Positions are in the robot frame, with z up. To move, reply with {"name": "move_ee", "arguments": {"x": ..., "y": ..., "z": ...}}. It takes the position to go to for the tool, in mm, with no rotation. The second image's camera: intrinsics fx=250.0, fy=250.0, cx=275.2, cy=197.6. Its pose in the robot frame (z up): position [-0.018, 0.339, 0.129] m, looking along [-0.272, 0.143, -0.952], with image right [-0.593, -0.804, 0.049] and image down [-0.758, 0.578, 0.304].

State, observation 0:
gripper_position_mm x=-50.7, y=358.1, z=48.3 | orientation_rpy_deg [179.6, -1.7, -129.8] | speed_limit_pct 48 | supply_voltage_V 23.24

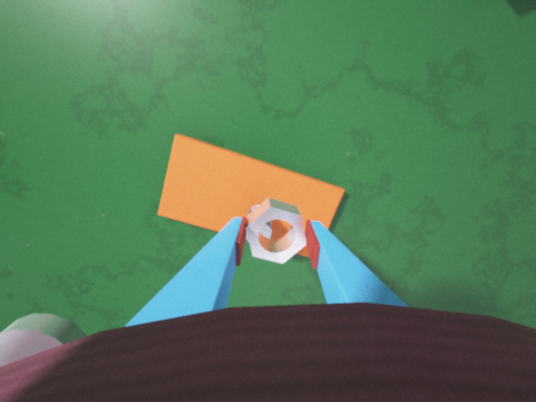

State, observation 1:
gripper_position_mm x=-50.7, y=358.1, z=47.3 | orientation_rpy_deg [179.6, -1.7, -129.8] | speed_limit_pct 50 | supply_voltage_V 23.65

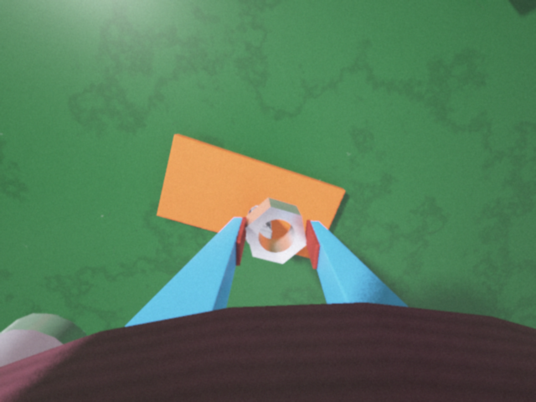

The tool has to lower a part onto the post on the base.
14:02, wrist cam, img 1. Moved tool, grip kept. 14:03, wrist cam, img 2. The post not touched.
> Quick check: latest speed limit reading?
50%
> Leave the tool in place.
{"name": "move_ee", "arguments": {"x": -50.7, "y": 358.1, "z": 47.3}}
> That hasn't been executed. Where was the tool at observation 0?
x=-50.7, y=358.1, z=48.3
